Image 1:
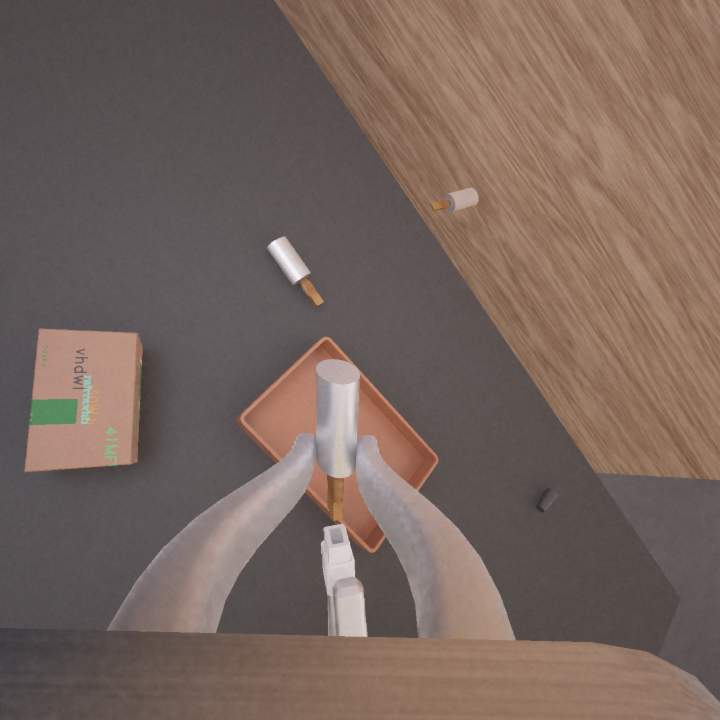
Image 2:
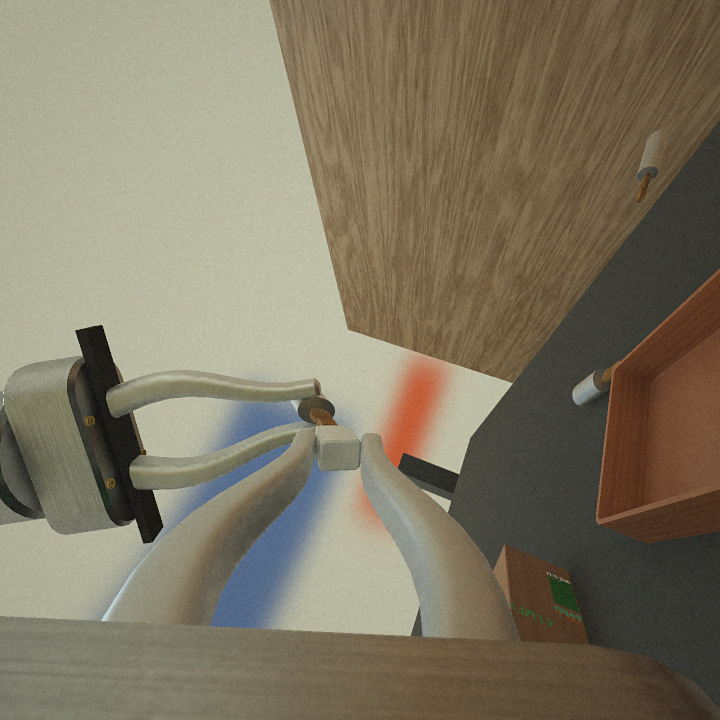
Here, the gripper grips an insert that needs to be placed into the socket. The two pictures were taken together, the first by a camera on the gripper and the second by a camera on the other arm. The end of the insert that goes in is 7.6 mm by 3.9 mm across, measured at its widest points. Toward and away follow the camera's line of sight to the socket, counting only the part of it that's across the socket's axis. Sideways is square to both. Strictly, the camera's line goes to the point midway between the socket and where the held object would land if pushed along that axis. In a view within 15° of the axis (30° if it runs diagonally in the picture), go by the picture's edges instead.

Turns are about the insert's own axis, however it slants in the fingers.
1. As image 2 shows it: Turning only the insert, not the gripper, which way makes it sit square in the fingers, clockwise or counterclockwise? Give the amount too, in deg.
counterclockwise, 21 degrees
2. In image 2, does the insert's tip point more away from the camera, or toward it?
toward
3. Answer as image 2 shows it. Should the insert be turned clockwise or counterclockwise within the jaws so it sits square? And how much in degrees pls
counterclockwise, 21 degrees
